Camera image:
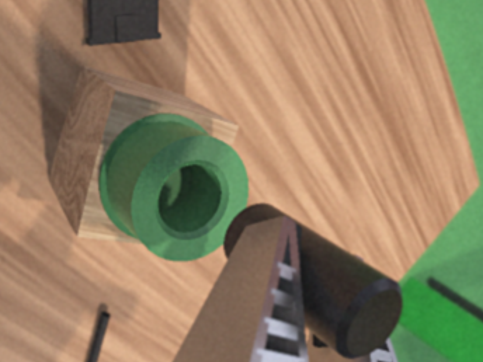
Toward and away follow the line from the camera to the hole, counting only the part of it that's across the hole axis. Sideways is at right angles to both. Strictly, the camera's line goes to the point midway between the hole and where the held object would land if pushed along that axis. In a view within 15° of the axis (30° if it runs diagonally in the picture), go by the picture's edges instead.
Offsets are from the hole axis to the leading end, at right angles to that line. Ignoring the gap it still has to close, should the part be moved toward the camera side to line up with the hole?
Yes

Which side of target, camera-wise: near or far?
Far.

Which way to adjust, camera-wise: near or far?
Near.

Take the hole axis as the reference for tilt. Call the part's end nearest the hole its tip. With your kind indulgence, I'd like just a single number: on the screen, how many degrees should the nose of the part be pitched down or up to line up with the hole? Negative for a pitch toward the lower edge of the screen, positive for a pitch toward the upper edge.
-2°

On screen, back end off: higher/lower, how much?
Lower, 2°

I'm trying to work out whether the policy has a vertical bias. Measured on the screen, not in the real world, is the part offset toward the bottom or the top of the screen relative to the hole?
Top

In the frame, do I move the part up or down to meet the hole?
down

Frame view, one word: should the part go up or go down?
down
